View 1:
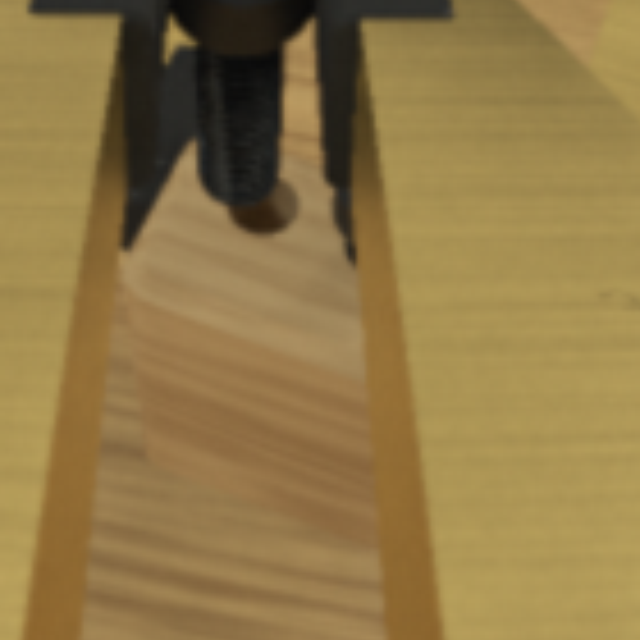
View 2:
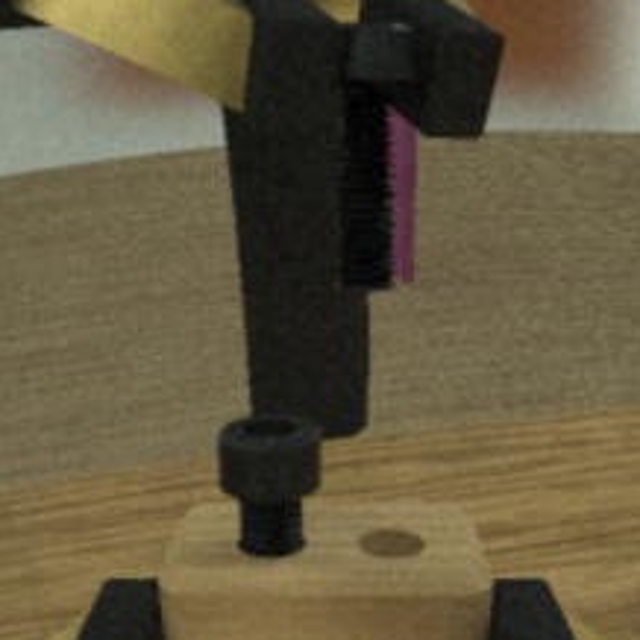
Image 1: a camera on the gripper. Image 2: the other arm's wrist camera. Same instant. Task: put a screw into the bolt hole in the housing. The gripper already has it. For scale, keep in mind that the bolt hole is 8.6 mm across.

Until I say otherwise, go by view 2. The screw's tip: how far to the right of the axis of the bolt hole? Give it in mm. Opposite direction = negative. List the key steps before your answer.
Tip at (364, 287), bolt hole at (390, 543)
Gap along the axis ≈ 29.3 mm
Pushed straight in, it lands at (361, 497)
Its miss has a component of 30.0 px left
Scale that way ≈ 7.65 px/mm
Offset = 30.0 / 7.65 = 3.9 mm
Final answer: -3.9
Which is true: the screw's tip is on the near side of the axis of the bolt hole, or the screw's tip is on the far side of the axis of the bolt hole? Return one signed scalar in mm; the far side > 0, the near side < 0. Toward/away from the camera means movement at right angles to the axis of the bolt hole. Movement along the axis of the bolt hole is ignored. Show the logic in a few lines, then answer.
View 2: tip at (364, 287), bolt hole at (390, 543)
View 1: tip at (238, 175), bolt hole at (263, 204)
Let g be the gap along the axis, d the offset away from view 2's camera, and s the offset to the right in view 2
s ≈ -3.9 mm
In view 2 it looks 32.8 mm out along the axis: 0.91 g + 0.41 d + 0.01 s = 32.8
In view 1 it looks 2.7 mm out along the axis: 0.53 g - 0.77 d + 0.34 s = 2.7
Solving: g = 29.3 mm, d = 15.0 mm
Final answer: 15.0
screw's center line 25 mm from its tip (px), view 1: (241, 9)
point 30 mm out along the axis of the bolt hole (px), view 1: (268, 46)
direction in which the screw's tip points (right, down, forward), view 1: [-0.02, 0.66, 0.75]
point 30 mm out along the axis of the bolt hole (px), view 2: (397, 303)
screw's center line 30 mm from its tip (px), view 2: (366, 54)
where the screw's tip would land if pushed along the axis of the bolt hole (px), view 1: (237, 318)
